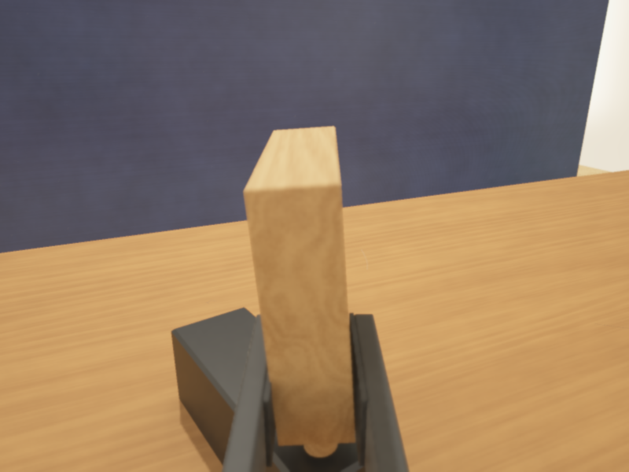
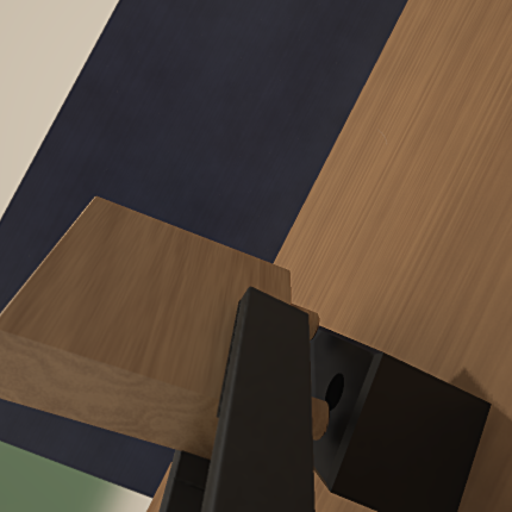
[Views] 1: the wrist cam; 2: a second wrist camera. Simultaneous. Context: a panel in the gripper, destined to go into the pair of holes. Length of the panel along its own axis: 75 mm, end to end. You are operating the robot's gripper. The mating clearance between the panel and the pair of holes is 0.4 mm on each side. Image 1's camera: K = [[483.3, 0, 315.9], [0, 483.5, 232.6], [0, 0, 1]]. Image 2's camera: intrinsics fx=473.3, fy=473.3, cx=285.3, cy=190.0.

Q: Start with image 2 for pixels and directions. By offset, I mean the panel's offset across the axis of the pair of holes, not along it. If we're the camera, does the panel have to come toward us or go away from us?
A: away from us
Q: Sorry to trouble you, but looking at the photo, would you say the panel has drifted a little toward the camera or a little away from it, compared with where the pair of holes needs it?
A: toward
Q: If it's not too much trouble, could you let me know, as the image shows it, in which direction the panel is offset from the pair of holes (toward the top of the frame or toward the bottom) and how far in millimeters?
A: Toward the top of the frame, 2.2 mm
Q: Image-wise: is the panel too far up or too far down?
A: Too far up
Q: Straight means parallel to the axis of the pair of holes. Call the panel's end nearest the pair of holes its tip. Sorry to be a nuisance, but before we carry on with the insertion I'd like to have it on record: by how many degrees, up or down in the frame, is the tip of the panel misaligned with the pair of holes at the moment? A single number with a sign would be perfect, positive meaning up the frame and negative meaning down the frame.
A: +5°
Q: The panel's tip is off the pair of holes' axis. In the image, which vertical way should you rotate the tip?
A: Down
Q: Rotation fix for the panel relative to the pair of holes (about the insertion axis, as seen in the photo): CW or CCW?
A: CCW
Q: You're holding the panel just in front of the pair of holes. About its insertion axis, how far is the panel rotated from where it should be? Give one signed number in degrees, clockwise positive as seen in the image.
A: +36°
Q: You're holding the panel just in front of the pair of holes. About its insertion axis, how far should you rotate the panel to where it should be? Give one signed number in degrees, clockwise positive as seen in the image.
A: -36°
